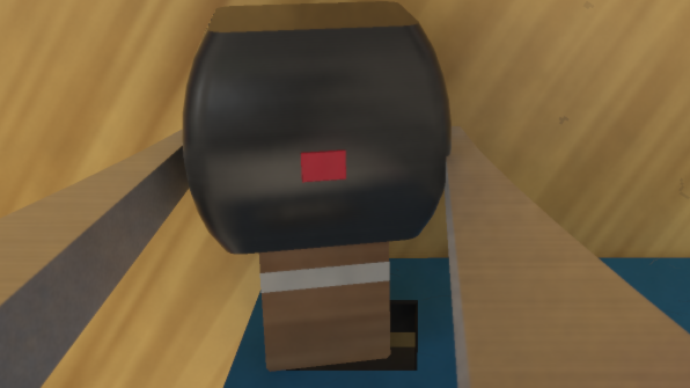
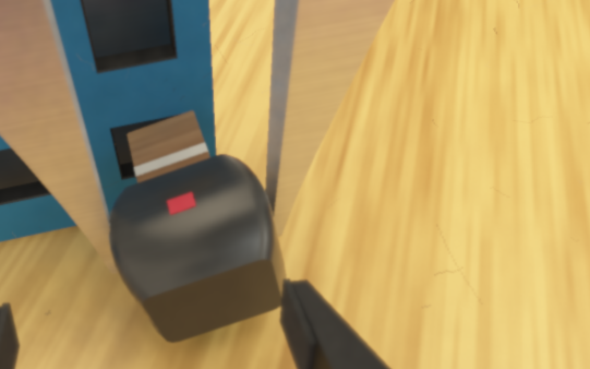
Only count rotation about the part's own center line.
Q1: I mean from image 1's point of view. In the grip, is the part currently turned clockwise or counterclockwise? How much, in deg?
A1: Counterclockwise, 10.9°

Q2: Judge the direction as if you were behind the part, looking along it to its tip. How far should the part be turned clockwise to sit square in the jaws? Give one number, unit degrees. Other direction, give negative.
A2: 10.9

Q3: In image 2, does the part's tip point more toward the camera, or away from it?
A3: Away
